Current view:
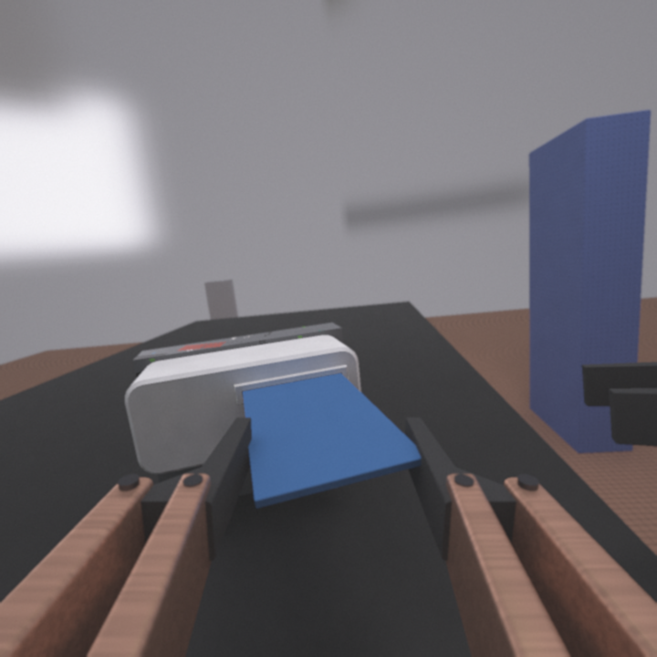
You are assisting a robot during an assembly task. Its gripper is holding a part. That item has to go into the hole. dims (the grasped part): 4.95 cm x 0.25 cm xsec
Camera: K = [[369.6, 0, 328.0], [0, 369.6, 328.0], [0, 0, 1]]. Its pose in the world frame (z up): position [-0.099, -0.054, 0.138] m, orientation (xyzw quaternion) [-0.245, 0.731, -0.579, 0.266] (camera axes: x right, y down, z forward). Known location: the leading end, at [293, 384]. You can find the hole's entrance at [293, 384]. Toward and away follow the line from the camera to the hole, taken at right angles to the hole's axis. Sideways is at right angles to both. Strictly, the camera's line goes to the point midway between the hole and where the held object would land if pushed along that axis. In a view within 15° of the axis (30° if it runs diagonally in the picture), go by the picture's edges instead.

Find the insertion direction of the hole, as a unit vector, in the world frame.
[0.83, -0.55, 0.00]
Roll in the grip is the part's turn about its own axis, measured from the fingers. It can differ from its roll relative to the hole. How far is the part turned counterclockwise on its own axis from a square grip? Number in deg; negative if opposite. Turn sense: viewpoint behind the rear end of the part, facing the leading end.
+6
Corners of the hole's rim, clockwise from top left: [241, 391], [341, 372], [342, 379], [242, 398]
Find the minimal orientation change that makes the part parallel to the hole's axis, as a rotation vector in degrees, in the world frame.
[0, 0, 0]
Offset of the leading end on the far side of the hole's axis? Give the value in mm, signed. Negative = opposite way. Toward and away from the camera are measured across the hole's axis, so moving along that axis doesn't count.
-0.5
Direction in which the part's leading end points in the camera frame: [-0.26, -0.17, 0.95]
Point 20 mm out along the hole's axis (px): [301, 398]
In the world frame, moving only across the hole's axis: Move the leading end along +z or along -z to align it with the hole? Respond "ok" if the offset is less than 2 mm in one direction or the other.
ok
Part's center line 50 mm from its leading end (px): [316, 426]
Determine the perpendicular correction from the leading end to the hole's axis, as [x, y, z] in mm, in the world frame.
[-0.1, -0.1, -0.5]
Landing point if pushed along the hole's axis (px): [293, 384]
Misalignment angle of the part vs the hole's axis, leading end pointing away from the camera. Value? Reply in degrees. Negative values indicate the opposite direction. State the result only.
-1
